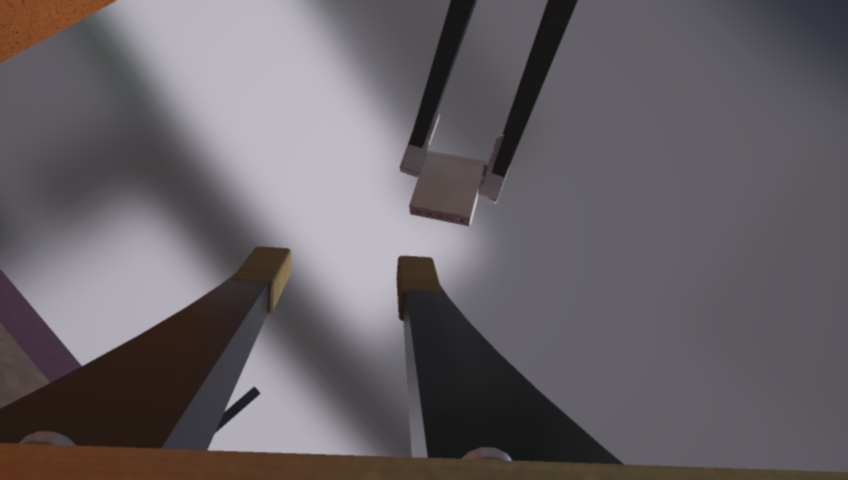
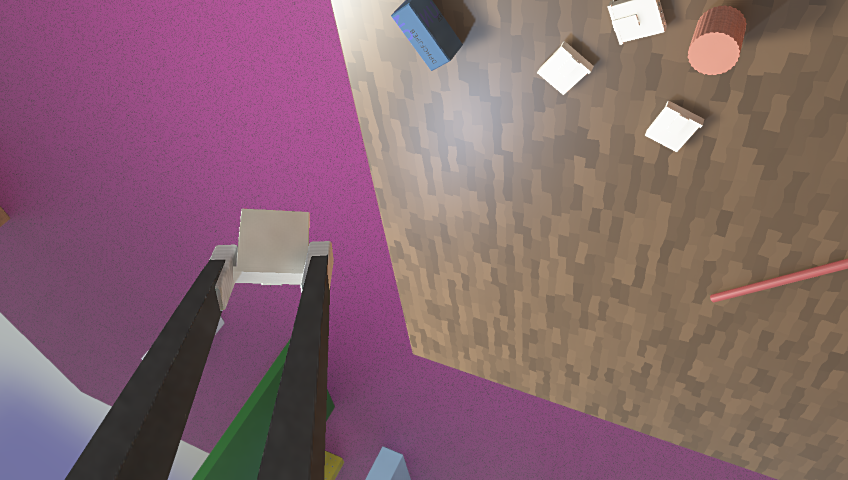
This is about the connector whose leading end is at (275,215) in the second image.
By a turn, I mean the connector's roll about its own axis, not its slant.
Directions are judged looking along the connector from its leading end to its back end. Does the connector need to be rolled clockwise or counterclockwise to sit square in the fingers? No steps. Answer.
Clockwise
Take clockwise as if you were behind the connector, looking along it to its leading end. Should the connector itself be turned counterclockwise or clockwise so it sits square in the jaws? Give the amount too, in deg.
11.5° counterclockwise
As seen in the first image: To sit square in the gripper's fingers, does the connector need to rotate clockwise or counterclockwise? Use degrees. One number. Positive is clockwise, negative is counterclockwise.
11.5
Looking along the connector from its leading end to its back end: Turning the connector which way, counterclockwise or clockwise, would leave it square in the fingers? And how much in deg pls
11.5° clockwise
